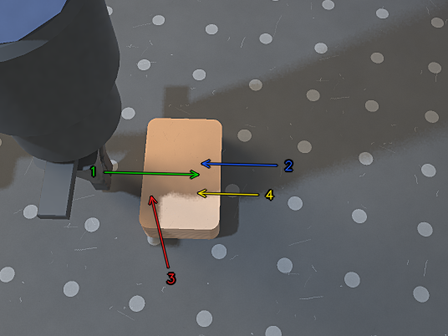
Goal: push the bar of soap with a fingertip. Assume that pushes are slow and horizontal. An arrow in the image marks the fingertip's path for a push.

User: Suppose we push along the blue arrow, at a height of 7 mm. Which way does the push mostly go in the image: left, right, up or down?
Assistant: left

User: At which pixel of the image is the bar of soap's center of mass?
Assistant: (183, 177)

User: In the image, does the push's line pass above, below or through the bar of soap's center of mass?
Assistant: Above it

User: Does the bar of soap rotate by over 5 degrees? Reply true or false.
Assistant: true
